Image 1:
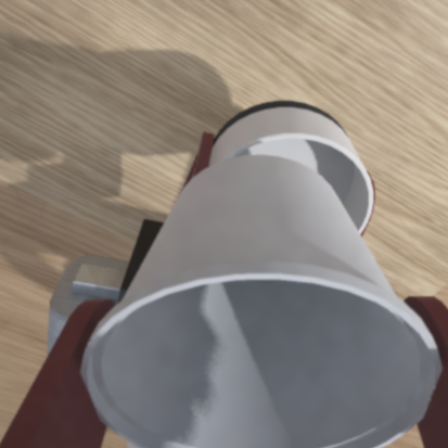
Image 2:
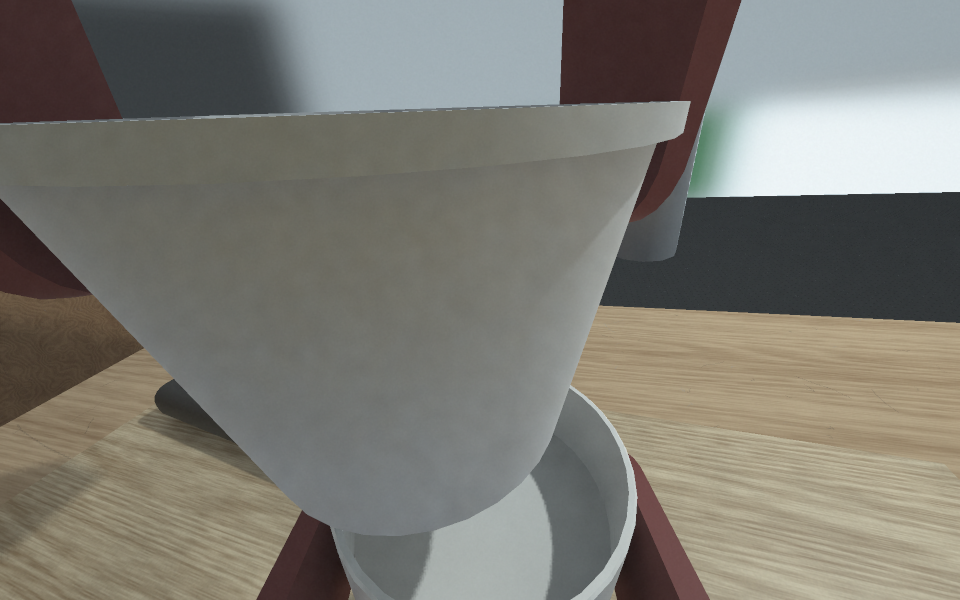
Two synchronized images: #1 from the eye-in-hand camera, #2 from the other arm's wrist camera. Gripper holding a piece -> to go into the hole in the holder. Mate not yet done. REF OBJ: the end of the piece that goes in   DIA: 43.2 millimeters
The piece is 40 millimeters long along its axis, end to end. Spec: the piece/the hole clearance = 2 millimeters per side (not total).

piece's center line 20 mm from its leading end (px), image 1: [258, 293]
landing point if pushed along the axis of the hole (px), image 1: [256, 198]
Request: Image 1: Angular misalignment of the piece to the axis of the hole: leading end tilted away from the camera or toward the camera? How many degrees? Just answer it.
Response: 0.7° toward
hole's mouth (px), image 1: [287, 209]
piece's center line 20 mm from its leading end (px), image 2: [403, 278]
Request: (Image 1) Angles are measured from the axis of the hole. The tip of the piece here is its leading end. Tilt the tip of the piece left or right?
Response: Left
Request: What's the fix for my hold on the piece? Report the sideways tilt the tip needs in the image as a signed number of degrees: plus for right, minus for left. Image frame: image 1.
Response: -1.7°
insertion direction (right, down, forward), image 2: [0.01, 0.88, 0.47]
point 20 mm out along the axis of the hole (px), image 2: [481, 353]
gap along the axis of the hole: 11.5 mm
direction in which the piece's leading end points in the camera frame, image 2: [0.03, 0.87, 0.49]
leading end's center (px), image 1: [257, 226]
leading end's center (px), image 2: [420, 390]
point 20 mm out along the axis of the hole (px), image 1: [296, 263]
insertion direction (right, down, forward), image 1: [-0.03, -0.46, 0.89]
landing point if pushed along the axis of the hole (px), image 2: [425, 439]
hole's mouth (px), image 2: [481, 447]
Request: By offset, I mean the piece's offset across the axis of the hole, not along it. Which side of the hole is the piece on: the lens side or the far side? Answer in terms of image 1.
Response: the lens side
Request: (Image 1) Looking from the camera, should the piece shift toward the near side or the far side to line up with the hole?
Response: Far side
